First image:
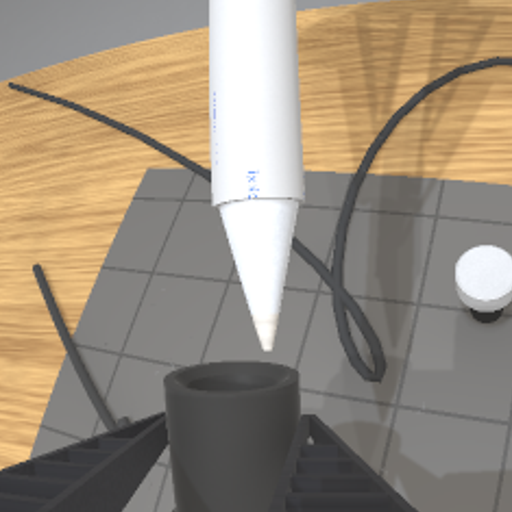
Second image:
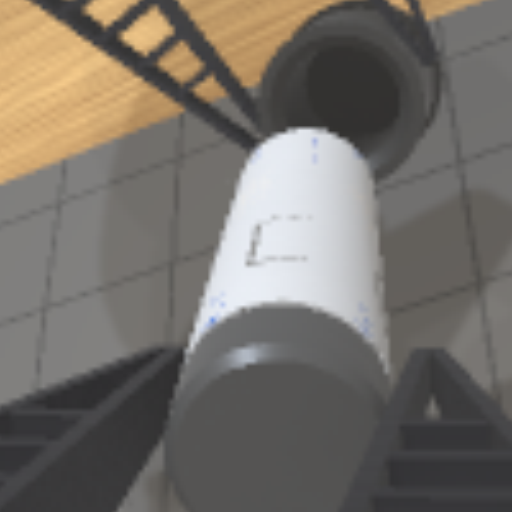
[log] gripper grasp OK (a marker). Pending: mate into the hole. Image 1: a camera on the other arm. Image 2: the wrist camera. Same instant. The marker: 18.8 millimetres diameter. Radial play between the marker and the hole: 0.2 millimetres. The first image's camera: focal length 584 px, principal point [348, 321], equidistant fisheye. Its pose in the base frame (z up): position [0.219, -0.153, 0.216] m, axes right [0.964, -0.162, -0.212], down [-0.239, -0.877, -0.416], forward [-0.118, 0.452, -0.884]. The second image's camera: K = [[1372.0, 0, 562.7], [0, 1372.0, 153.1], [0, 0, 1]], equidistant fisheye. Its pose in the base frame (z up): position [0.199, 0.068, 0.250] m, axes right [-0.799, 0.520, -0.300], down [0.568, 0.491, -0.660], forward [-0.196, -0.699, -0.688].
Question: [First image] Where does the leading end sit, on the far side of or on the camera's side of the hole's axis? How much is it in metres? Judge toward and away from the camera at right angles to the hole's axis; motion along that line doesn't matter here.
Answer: Far side, 0.0011 m
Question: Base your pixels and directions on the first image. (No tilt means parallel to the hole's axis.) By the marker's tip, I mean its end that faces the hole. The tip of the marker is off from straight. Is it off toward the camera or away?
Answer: toward
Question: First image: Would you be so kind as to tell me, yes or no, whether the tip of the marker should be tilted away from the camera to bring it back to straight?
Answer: Yes
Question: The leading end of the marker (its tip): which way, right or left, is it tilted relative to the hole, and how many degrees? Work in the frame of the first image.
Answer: Right, 2°
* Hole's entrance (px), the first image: [231, 376]
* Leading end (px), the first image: [267, 349]
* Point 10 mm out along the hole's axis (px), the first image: [229, 326]
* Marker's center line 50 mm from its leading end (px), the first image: [254, 107]
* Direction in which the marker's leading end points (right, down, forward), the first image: [0.06, 1.00, 0.06]
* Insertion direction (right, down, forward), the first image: [0.00, 0.99, 0.15]
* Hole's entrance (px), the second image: [340, 106]
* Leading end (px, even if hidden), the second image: [311, 150]
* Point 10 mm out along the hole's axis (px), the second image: [333, 116]
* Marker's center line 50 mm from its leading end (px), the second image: [302, 236]
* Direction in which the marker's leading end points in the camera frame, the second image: [-0.15, -0.21, 0.97]
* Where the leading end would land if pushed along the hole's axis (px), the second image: [315, 145]
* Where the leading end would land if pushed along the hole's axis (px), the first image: [268, 373]
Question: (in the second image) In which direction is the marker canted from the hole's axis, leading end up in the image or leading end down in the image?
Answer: Up
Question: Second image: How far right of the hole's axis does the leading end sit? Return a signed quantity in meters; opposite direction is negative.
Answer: -0.0042
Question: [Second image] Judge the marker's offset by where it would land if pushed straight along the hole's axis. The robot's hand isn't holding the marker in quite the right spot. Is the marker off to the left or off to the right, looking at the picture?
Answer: It's off to the left.
